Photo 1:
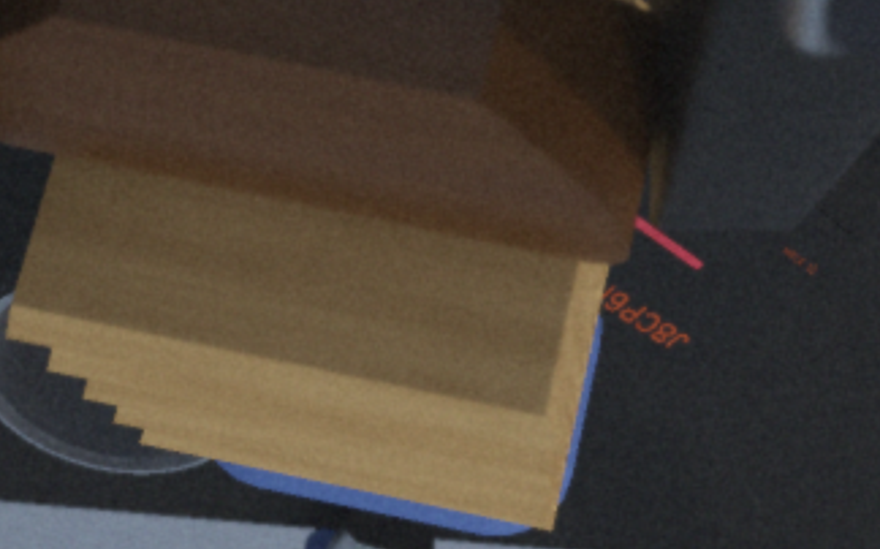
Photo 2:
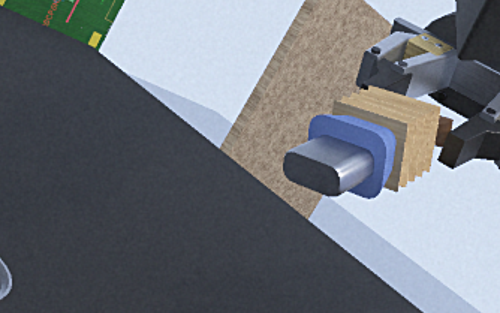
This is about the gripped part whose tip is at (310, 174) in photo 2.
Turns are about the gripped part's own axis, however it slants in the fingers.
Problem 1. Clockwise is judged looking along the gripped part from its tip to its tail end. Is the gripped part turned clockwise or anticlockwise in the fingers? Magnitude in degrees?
12° anticlockwise
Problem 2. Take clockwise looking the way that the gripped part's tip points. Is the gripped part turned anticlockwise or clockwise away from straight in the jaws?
Clockwise
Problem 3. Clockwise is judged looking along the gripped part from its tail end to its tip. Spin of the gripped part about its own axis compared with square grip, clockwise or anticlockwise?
Clockwise
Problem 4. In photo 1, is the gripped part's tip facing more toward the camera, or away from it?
Away
